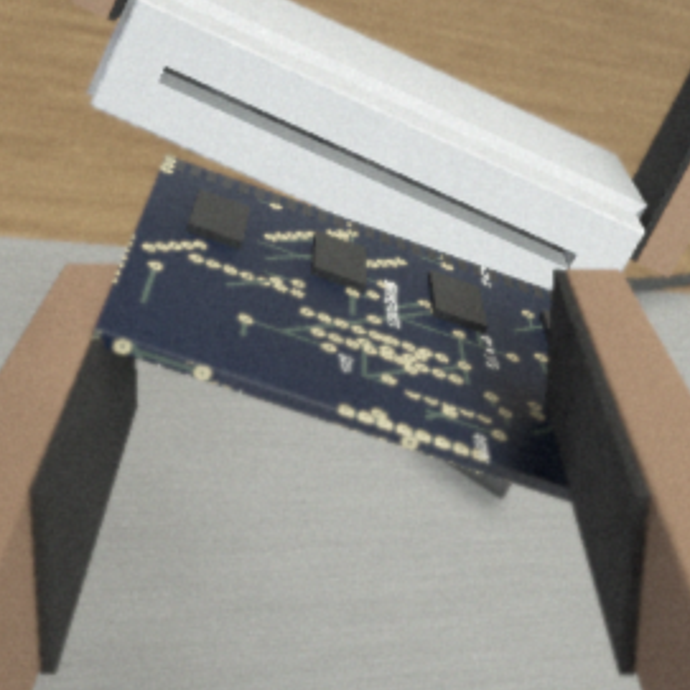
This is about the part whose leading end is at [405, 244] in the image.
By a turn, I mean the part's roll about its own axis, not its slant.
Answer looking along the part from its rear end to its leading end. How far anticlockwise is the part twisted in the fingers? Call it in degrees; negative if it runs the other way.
-20
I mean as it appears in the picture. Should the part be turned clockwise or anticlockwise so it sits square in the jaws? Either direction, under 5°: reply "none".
Anticlockwise
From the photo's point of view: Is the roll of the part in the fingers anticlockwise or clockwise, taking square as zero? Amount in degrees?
Clockwise, 20°
